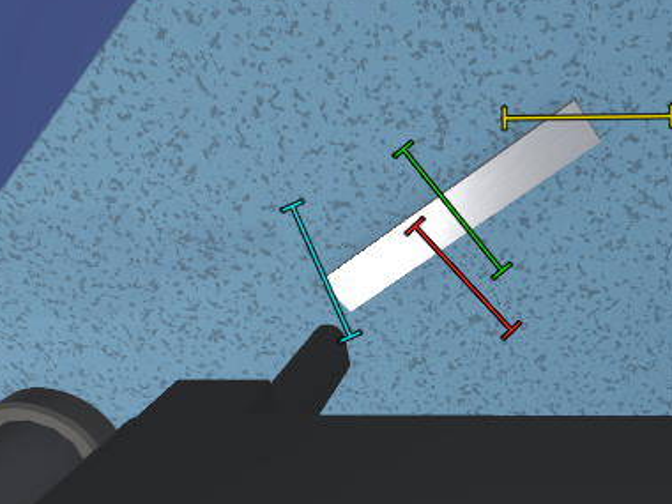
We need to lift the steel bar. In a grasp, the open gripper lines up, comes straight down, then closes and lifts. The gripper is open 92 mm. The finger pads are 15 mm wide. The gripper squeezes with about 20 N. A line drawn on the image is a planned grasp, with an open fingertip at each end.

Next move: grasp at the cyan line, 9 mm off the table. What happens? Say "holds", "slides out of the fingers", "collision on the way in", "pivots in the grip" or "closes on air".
slides out of the fingers
